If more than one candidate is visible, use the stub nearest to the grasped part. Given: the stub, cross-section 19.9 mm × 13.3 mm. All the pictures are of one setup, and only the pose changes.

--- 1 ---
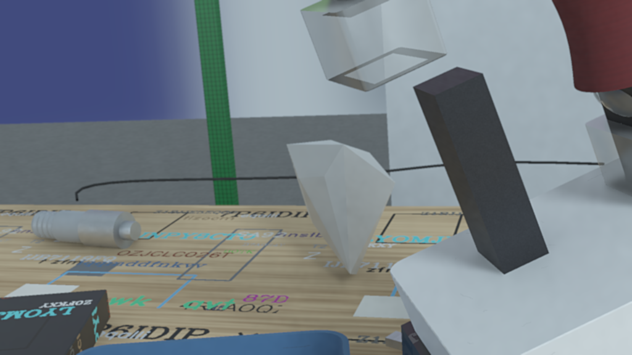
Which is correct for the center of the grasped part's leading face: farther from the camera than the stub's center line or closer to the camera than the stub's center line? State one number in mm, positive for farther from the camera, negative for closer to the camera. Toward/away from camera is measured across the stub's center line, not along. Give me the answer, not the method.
-3.5

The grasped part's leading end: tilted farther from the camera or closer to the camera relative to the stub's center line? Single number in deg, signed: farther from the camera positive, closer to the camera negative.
+3

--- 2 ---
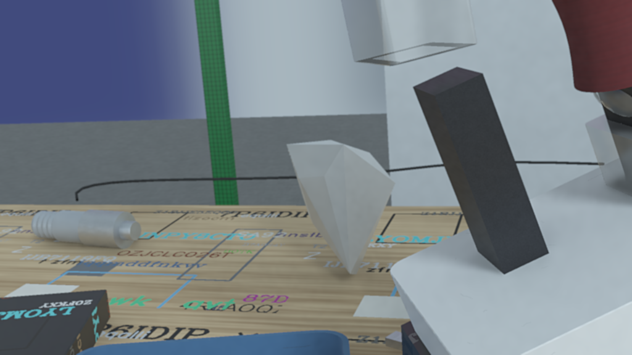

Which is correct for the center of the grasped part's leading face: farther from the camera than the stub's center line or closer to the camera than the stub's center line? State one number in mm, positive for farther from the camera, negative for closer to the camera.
-1.7

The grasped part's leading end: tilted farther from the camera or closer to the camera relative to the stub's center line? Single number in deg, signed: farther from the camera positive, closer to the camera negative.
-3

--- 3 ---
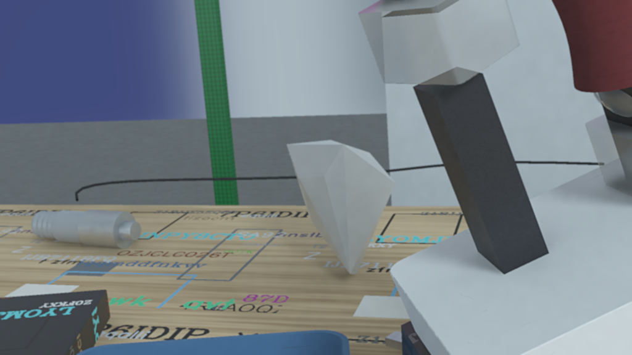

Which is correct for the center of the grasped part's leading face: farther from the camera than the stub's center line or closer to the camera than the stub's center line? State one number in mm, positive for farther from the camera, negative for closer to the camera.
+0.3

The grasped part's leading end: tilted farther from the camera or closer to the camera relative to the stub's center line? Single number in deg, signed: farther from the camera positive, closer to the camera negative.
+6

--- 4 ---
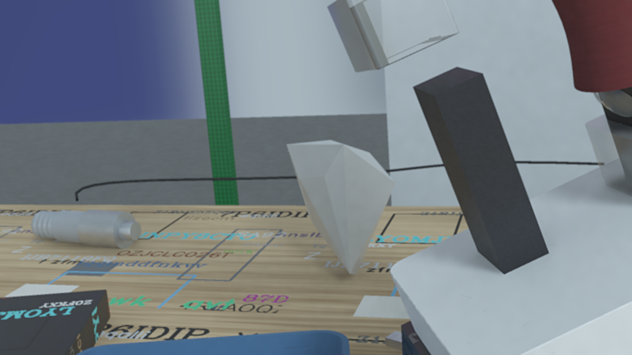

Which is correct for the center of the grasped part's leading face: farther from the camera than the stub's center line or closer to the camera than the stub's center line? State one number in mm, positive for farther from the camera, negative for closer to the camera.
+6.7

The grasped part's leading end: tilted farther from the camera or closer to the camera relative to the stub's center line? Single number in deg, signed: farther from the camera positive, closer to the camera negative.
-6
